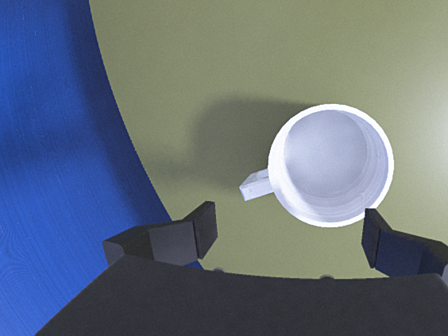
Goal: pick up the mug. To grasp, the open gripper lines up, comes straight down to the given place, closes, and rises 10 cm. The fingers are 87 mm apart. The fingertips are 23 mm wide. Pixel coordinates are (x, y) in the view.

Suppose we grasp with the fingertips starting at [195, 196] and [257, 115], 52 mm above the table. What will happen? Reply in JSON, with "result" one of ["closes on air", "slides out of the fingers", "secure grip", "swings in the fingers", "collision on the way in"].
{"result": "closes on air"}
